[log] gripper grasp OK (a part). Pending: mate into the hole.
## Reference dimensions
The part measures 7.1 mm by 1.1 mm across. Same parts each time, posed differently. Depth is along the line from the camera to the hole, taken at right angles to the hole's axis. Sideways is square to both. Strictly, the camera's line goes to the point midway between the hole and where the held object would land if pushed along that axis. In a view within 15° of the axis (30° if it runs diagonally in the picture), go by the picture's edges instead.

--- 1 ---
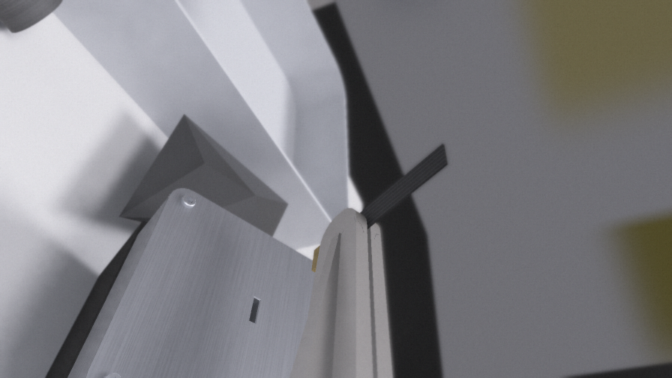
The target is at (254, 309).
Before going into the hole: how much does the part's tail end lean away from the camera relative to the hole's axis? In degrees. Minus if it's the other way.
0.0
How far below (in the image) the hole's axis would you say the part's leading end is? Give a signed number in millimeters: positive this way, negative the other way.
0.0
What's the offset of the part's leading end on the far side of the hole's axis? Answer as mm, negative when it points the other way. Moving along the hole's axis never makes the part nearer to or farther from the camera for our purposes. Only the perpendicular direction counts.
0.0
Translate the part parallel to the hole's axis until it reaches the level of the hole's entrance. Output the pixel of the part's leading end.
(254, 309)
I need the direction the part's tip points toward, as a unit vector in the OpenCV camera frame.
[-0.63, 0.57, 0.53]

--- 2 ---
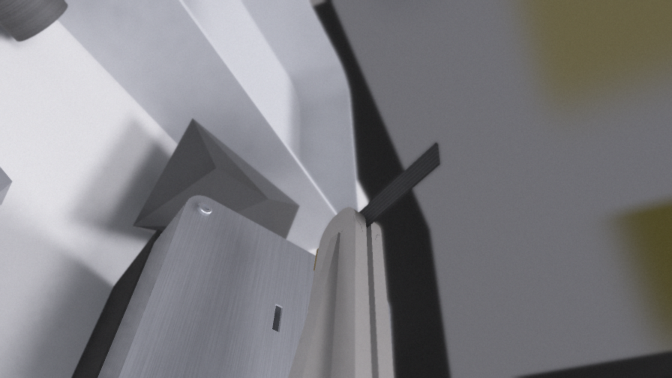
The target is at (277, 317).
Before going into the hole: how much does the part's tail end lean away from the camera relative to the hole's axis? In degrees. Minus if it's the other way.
-3.5
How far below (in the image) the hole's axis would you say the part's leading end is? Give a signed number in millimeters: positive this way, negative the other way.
-4.8
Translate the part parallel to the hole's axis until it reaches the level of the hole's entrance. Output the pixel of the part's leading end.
(269, 302)
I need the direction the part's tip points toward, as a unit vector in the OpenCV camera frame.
[-0.58, 0.57, 0.59]

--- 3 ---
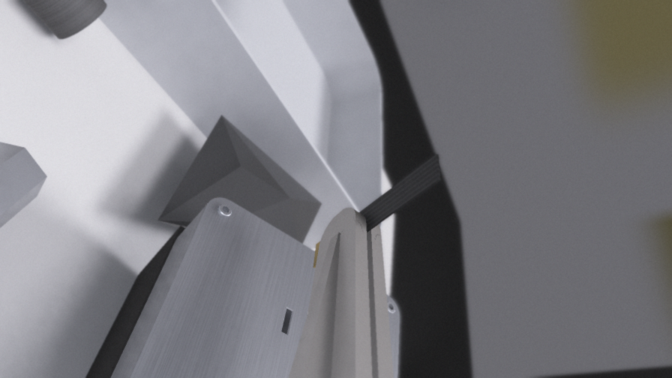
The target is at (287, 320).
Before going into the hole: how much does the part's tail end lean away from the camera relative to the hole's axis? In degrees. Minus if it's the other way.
-5.2
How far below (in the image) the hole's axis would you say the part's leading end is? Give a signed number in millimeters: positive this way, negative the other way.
-9.5
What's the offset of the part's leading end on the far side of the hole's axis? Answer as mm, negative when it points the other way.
-1.6
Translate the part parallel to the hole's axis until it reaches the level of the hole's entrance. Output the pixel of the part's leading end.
(265, 296)
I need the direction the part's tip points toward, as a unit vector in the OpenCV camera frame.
[-0.57, 0.48, 0.66]

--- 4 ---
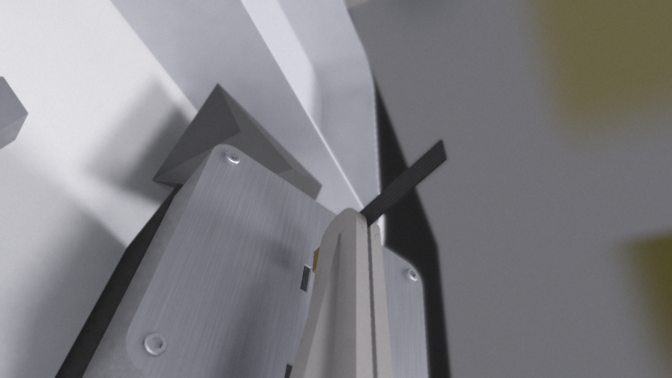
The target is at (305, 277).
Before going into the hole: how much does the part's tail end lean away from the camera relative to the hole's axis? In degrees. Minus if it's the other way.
1.7
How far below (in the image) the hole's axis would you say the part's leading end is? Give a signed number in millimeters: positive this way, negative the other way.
-1.6
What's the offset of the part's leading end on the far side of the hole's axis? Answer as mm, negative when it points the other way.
2.6
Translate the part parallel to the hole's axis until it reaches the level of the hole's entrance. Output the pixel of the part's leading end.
(307, 268)
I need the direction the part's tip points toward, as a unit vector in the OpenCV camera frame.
[-0.62, 0.60, 0.50]

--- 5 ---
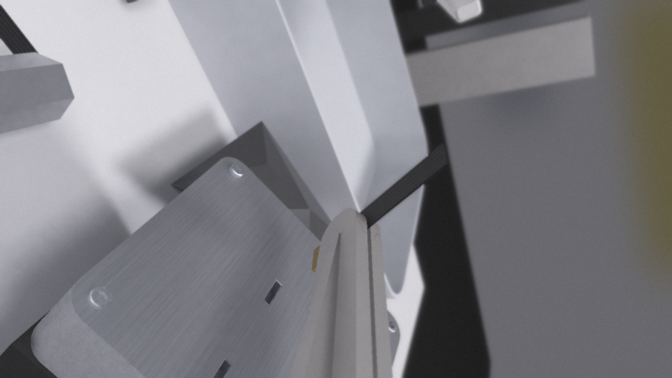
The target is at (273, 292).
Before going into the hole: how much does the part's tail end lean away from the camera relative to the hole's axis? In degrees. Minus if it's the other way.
-0.6
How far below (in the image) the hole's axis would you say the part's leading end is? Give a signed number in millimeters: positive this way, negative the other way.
-0.5
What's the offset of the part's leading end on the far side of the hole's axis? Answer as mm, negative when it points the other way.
5.0
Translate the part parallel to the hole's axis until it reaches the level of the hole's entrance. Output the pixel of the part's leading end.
(283, 283)
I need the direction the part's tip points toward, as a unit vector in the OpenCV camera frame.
[-0.63, 0.57, 0.53]

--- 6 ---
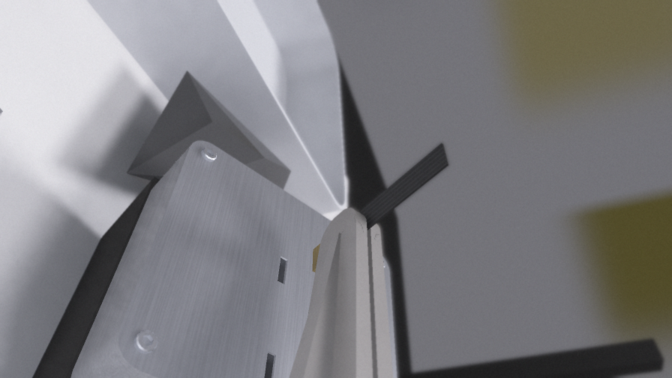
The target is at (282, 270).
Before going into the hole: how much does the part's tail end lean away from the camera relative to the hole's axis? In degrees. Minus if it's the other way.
-1.5
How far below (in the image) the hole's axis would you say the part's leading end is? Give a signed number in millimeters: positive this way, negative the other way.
3.1
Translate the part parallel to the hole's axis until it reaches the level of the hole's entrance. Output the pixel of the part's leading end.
(288, 279)
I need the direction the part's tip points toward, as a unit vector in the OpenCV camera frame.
[-0.63, 0.57, 0.53]

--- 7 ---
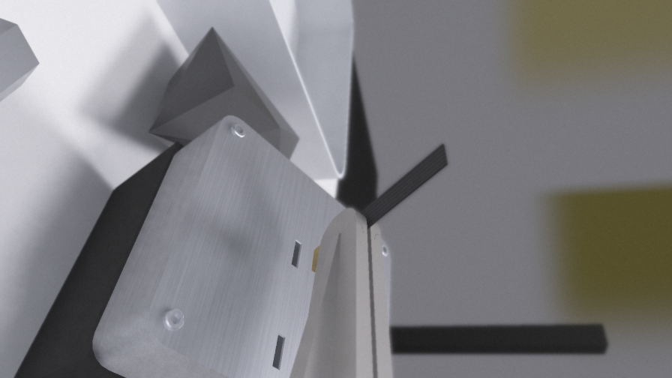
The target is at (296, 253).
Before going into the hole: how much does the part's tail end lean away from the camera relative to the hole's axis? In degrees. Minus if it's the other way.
-2.2
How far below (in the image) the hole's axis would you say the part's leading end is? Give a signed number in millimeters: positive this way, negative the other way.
3.7
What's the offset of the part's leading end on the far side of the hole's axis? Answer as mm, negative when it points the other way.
-6.8
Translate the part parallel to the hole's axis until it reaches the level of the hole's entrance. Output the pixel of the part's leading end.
(287, 272)
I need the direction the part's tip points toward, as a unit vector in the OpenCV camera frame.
[-0.63, 0.57, 0.53]

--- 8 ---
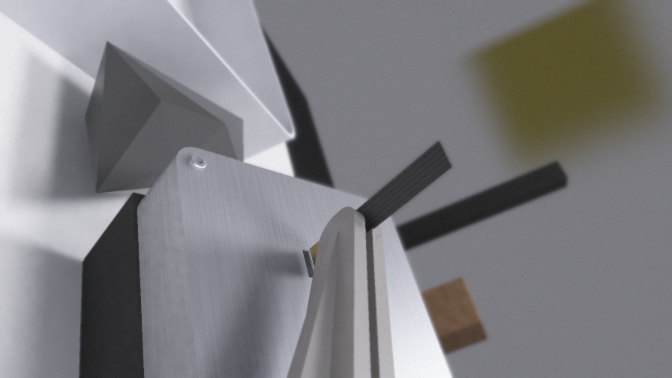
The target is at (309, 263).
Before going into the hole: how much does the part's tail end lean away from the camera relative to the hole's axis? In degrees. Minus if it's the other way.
0.0
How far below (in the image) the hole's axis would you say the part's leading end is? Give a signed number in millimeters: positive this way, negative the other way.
0.3
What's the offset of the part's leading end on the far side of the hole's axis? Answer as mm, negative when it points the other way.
-0.2
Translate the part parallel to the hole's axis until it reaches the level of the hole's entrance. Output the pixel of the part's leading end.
(309, 264)
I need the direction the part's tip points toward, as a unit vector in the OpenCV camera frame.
[-0.63, 0.57, 0.53]
